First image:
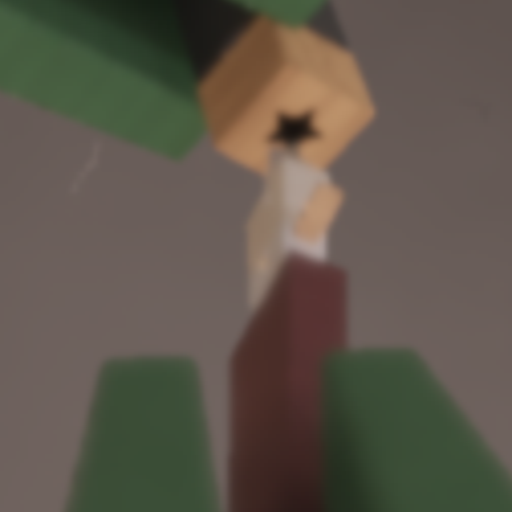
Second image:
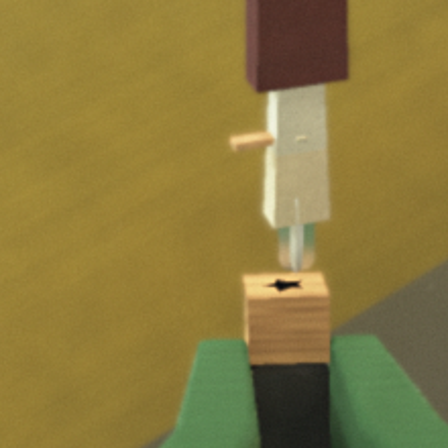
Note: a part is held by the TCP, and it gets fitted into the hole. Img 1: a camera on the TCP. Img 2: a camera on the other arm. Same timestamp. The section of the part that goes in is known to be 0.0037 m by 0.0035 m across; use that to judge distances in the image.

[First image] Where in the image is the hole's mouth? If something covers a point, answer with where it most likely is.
(294, 130)

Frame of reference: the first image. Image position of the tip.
(287, 158)

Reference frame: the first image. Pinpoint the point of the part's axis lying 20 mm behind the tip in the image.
(287, 306)

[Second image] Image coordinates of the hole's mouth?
(285, 285)

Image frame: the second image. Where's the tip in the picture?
(296, 267)

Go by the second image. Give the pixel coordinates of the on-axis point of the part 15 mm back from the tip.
(296, 136)

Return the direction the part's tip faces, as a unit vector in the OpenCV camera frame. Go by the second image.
[0.07, 0.86, 0.51]

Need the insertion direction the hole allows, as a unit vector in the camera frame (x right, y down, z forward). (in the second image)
[0.05, 0.96, 0.27]

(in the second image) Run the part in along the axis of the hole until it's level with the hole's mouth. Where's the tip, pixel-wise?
(296, 284)

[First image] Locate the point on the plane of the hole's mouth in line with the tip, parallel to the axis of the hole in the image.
(282, 142)

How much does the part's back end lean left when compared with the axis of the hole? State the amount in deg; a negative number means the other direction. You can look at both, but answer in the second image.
-0.6

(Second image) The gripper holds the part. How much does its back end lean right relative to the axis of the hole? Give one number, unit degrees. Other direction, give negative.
0.6

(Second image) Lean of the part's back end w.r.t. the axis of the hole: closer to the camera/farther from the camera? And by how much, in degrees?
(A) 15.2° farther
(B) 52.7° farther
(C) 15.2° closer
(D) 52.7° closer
C

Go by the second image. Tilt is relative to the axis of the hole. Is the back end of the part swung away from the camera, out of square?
No

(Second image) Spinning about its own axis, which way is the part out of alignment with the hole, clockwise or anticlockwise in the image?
It's out anticlockwise.

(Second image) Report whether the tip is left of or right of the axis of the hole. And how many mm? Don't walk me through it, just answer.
1.2 mm right

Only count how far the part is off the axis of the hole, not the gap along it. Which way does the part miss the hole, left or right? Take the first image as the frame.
left

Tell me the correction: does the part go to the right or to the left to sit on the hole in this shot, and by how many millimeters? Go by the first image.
To the right, 1.0 millimeters

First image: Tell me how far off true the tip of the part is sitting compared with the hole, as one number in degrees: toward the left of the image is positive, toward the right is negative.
-8.4°
